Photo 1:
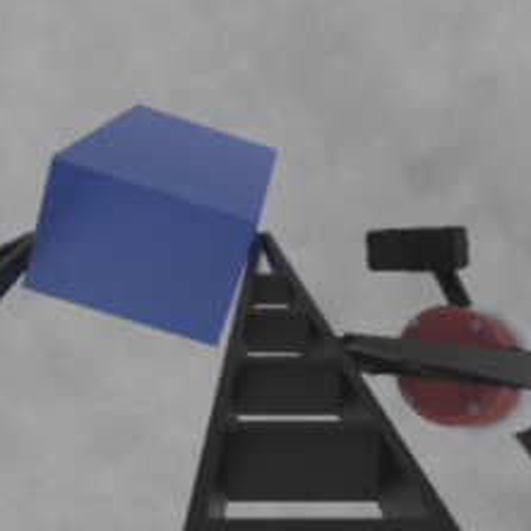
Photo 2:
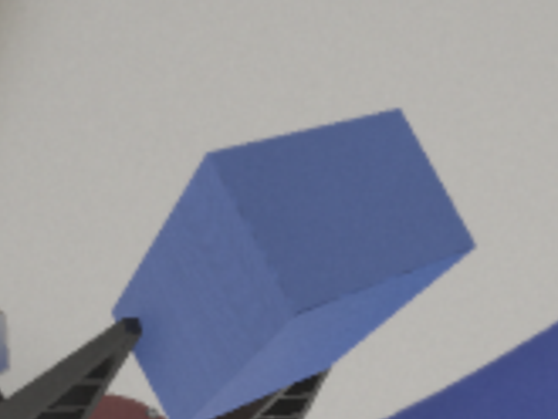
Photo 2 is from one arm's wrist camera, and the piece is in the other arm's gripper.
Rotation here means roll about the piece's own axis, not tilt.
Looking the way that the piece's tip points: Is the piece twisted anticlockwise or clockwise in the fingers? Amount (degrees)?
clockwise, 19°
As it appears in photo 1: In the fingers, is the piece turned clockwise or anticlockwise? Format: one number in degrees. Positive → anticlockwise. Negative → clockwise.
-19
